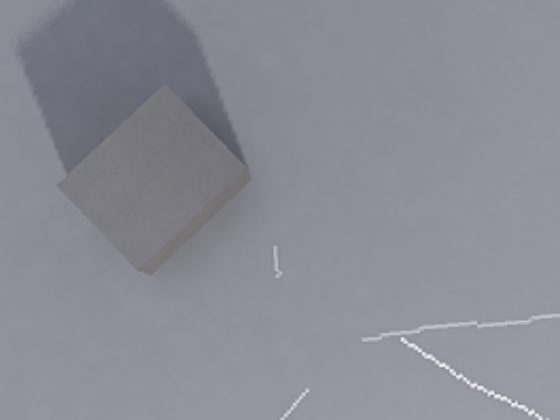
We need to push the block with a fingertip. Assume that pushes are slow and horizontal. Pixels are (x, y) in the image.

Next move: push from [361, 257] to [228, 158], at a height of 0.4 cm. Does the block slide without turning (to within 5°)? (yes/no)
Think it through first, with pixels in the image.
In the image, it goes mostly left.
The center of mass is at [157, 182].
The push's line passes above the center of mass.
Pushing left, above the center of mass, turns it counterclockwise.
Answer: no
